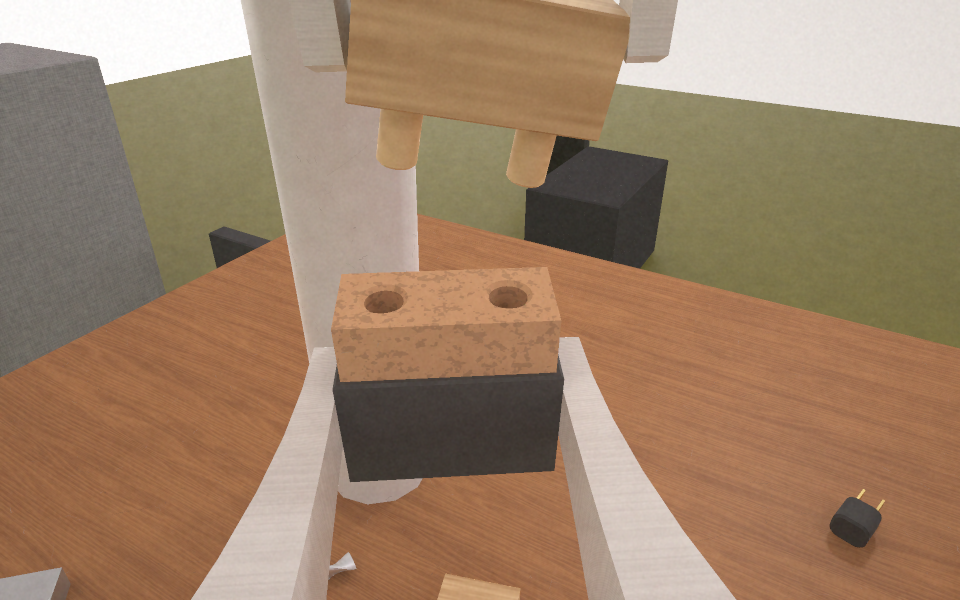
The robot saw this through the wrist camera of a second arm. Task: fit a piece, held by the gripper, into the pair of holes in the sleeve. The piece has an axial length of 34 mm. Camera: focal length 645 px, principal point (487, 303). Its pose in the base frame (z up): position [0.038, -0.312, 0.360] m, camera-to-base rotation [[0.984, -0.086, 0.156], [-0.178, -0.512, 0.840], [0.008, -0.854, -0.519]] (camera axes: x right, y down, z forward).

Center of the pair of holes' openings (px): (446, 296)
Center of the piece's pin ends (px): (461, 171)
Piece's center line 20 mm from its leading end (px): (479, 69)
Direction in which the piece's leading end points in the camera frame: [-0.19, 0.80, 0.58]
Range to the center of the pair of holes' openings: 13.4 cm
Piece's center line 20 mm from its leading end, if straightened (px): (459, 68)
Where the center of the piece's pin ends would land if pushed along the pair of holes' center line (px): (463, 268)

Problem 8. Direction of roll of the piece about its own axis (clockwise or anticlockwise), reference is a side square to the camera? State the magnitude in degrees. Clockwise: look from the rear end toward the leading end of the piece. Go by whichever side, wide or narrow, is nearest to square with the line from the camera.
7° anticlockwise

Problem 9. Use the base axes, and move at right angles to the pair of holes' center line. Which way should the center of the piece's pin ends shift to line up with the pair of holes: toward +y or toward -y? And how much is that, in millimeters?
9.5 mm -y

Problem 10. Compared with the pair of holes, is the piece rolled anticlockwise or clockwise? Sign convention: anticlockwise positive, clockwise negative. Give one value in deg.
1

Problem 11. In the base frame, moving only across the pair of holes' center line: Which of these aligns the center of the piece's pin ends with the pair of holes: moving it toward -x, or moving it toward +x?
-x

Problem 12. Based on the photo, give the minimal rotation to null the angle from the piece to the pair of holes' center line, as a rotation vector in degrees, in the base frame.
[-1, -10, -1]

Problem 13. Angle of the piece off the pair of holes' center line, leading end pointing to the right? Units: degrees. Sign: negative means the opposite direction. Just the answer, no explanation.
-10

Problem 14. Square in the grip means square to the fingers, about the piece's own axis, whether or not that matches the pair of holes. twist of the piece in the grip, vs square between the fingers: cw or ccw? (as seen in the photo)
ccw

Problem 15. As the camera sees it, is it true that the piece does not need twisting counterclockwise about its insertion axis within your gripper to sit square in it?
Yes

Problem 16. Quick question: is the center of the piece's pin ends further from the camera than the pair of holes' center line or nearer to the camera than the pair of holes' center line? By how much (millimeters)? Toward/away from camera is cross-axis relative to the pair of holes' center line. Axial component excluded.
10.1 mm further
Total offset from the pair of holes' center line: 10.8 mm
